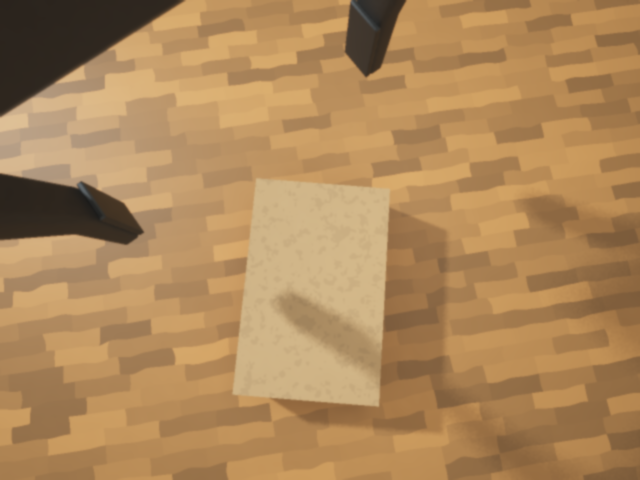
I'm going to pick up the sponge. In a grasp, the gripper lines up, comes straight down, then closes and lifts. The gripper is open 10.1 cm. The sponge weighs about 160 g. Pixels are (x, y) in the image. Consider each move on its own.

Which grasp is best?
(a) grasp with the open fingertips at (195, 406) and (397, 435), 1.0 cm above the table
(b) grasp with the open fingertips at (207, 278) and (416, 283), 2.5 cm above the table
(b)

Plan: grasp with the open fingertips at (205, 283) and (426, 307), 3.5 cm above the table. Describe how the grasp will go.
The fingers miss it, and close on air.

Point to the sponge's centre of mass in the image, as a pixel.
(314, 288)

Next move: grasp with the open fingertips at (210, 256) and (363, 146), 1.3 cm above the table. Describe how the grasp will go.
It slips out as the fingers close.

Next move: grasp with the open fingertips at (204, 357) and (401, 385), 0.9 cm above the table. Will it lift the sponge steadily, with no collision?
Yes.

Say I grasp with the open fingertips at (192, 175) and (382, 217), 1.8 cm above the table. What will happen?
A finger hits the sponge on the way in.

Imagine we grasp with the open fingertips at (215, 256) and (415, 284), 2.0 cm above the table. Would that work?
Yes

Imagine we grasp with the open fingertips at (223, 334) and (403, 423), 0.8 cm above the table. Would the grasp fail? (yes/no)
yes

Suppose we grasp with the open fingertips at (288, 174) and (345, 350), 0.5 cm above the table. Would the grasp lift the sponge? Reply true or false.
false

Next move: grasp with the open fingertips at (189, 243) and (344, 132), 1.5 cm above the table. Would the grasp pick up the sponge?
No.

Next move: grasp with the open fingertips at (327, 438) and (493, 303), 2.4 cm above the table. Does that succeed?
No
